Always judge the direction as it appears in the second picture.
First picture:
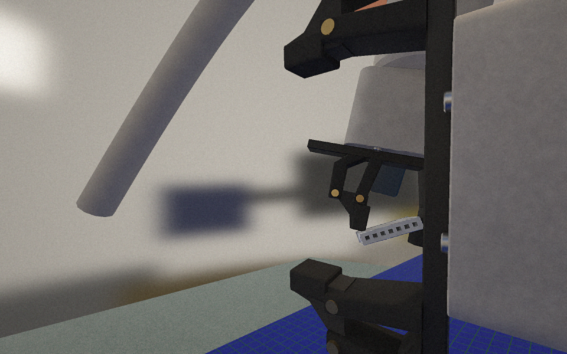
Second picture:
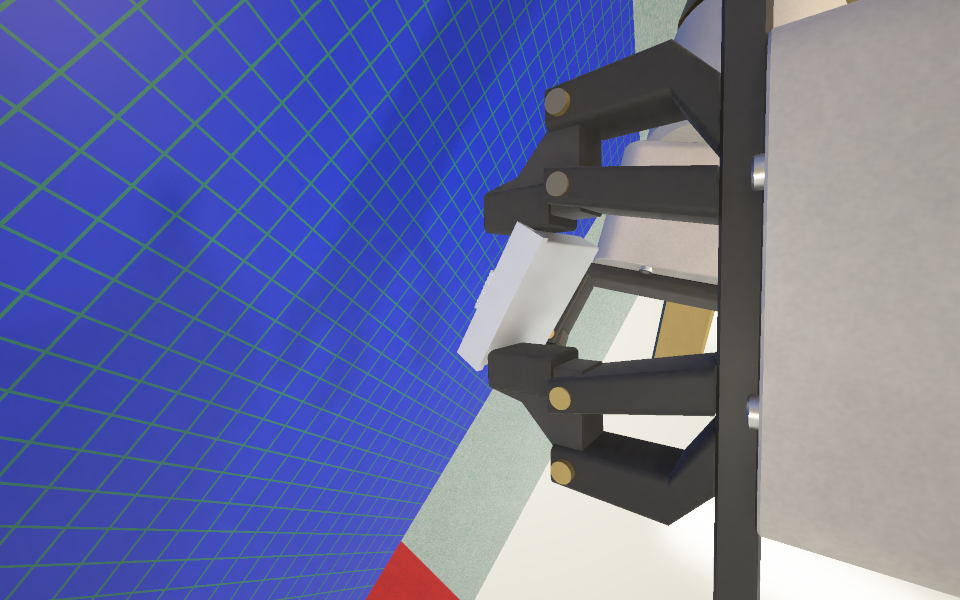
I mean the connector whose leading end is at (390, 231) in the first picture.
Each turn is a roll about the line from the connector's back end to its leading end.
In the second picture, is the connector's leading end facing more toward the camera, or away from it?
Away

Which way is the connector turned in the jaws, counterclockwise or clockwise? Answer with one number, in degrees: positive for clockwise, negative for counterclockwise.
+32
